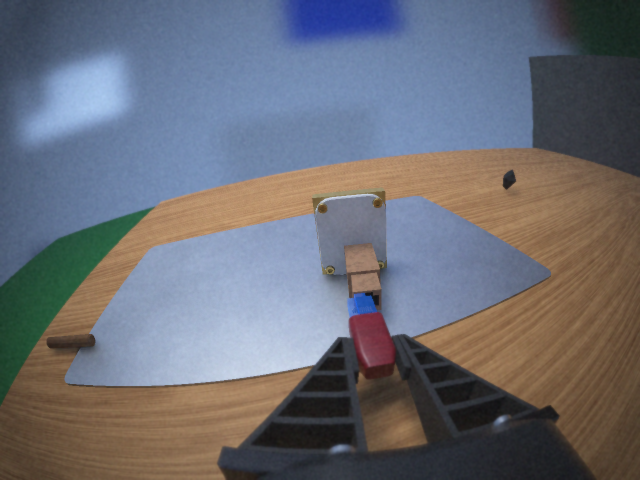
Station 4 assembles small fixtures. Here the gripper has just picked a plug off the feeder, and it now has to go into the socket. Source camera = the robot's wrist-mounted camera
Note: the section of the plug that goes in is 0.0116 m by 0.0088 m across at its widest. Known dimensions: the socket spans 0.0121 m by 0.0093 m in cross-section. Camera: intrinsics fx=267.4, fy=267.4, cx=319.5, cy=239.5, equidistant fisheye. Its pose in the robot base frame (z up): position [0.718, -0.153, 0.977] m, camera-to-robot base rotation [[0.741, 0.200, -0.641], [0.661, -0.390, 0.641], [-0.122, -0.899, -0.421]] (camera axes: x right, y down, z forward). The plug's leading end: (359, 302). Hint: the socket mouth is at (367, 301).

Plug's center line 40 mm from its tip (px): (378, 366)
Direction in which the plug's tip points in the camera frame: [-0.06, -0.42, 0.91]
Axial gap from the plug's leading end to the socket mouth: 8.1 mm
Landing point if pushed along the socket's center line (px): (357, 292)
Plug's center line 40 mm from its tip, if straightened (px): (368, 367)
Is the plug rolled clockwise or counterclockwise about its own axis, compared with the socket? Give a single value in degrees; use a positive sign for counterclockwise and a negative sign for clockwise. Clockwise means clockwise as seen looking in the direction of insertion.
-2
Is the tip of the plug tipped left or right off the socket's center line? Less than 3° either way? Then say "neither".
Left
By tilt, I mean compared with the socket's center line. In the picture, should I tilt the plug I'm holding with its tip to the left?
No
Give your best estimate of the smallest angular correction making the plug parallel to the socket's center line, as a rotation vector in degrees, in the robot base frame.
[0, 0, -5]
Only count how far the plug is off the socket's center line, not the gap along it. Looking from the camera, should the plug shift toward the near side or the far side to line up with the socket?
Far side
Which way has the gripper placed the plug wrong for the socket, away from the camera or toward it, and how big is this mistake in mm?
Toward the camera, 7.1 mm.
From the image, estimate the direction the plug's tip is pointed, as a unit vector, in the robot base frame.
[-0.71, 0.70, 0.00]
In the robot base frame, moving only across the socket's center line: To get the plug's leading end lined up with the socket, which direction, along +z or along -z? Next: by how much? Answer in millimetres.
-z, 6.6 mm
